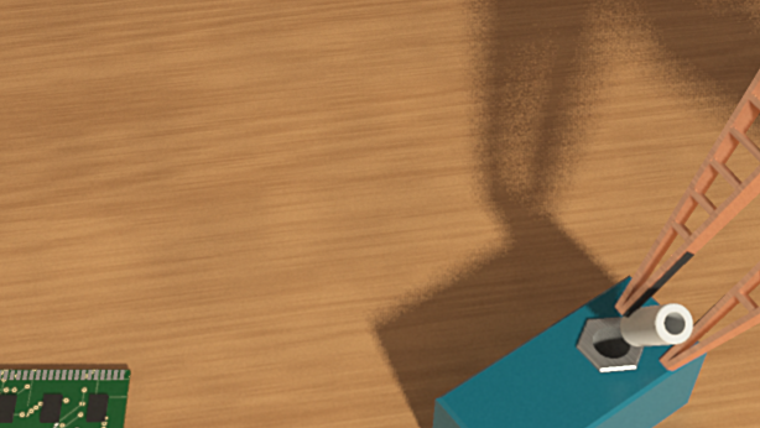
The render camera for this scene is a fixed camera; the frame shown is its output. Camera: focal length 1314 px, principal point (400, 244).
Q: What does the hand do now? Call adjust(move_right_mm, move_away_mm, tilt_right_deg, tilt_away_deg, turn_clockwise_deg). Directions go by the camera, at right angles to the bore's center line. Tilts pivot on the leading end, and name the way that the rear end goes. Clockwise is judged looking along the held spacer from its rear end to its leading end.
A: adjust(-6.0, 0.4, -22, 26, 0)
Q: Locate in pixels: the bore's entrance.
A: (611, 342)
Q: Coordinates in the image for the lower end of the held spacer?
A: (637, 327)
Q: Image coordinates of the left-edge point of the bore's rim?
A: (593, 337)
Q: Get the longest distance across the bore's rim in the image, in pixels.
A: 39 px
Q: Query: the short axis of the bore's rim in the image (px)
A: 31 px
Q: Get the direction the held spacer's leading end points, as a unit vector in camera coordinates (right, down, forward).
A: [-0.24, 0.10, 0.97]
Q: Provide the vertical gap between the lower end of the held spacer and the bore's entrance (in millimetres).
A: 12 mm
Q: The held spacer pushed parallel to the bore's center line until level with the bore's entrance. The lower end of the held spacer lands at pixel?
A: (631, 349)
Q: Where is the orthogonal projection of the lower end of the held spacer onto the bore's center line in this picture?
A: (617, 320)
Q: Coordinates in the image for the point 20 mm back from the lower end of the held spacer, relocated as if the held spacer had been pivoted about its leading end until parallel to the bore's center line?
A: (650, 286)
